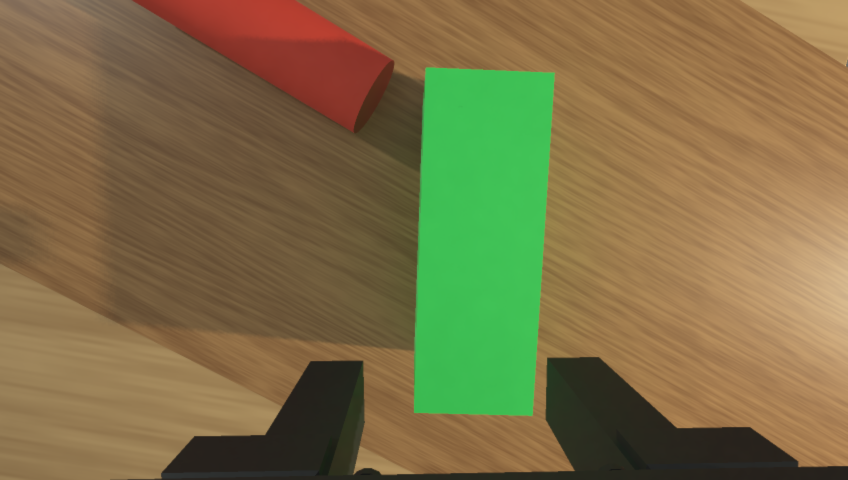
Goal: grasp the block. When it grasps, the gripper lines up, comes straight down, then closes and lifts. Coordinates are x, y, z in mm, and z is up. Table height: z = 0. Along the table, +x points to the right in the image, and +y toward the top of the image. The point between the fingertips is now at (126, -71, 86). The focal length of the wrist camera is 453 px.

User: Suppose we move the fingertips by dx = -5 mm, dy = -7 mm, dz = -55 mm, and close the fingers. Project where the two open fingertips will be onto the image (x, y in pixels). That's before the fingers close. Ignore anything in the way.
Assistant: (368, 344) and (492, 342)

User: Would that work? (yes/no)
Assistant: no

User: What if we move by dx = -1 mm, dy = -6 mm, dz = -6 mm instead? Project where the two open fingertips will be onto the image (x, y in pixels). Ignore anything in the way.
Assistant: (364, 399) and (534, 396)

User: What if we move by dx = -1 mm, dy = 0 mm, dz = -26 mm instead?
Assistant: (371, 353) and (519, 351)

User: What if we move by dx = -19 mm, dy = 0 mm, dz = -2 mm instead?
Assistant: (294, 386) and (472, 383)

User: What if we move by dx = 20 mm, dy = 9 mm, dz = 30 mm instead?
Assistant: (446, 411) and (686, 407)
